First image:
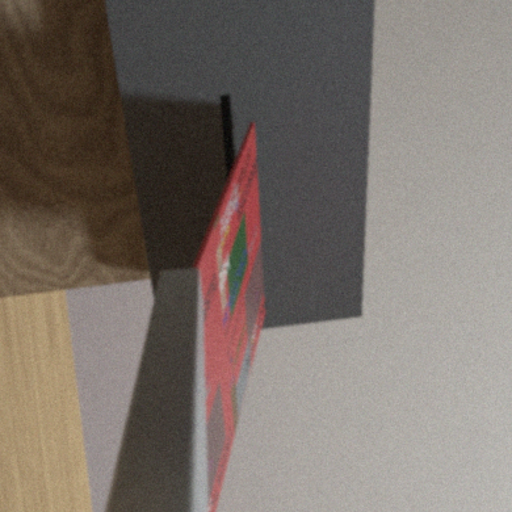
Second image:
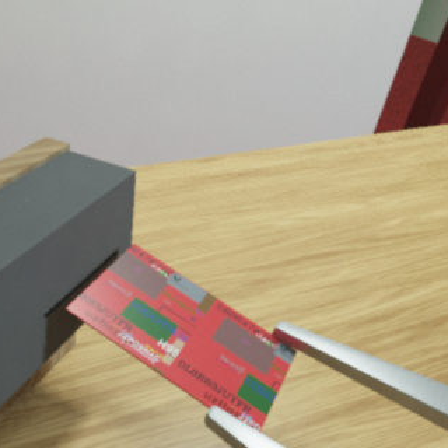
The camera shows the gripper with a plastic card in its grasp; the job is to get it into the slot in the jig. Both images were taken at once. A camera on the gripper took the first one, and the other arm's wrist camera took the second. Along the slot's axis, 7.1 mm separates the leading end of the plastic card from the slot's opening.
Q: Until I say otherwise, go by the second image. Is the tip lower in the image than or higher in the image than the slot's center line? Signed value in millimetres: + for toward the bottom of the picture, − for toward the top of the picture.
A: -6.1

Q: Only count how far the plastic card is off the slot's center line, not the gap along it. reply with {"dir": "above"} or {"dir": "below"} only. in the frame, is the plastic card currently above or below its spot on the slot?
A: {"dir": "above"}

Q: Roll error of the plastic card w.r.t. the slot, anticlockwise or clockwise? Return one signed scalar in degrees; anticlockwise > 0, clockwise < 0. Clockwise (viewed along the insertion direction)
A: 0.0

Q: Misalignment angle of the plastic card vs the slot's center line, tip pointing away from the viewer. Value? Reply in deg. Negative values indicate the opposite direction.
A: -12.3

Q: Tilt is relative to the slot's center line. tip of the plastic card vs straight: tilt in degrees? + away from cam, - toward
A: -12.3°

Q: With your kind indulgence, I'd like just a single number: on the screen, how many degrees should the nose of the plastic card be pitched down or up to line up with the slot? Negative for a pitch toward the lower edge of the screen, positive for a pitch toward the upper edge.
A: -12.1°

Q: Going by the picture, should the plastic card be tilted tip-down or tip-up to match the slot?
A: tip-down

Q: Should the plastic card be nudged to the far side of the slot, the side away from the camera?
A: Yes

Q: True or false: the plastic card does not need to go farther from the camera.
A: False
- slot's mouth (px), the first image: (233, 202)
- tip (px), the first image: (258, 225)
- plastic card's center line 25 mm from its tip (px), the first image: (240, 284)
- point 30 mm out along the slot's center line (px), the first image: (249, 266)
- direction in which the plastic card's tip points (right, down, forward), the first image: [0.22, -0.62, 0.76]
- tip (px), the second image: (102, 273)
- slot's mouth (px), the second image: (83, 281)
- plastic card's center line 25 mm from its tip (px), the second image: (151, 306)
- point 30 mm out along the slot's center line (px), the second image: (145, 306)
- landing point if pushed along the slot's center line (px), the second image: (88, 267)
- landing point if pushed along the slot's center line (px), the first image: (254, 211)

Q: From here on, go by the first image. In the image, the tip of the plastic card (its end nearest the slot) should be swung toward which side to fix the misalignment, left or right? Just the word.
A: left

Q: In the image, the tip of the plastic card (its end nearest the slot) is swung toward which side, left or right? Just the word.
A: right

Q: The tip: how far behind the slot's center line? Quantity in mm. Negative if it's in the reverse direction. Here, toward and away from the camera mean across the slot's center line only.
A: +4.2

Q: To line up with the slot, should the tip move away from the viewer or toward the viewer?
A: toward
